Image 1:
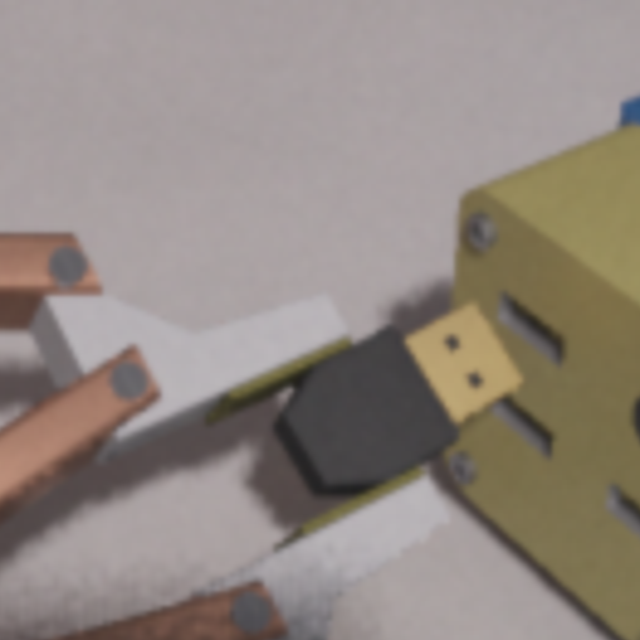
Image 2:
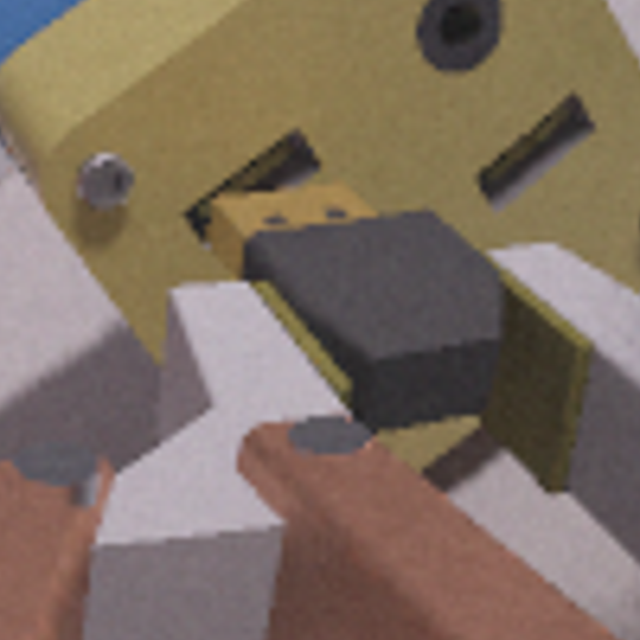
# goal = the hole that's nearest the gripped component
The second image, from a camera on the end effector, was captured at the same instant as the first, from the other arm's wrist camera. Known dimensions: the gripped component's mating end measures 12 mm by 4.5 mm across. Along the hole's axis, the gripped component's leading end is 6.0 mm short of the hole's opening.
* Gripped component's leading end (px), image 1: (493, 346)
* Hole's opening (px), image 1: (531, 328)
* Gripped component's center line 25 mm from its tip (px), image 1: (328, 439)
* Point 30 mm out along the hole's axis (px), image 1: (335, 420)
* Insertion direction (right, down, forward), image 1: [0.82, -0.35, 0.45]
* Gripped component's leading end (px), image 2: (275, 213)
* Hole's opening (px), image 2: (253, 190)
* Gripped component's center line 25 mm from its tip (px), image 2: (406, 357)
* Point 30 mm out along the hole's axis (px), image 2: (386, 324)
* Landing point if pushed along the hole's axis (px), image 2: (253, 190)
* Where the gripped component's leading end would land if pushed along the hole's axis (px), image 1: (531, 328)

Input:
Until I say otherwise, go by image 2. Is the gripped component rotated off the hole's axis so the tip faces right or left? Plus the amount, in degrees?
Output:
Left, 3°

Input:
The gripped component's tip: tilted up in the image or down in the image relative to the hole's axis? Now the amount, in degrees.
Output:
Up, 5°

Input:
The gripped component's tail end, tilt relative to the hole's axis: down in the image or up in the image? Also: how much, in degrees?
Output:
Down, 5°

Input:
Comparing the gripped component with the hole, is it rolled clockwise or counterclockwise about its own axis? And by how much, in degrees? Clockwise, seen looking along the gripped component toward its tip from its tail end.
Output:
Clockwise, 35°

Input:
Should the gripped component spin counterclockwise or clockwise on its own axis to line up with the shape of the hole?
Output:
Counterclockwise
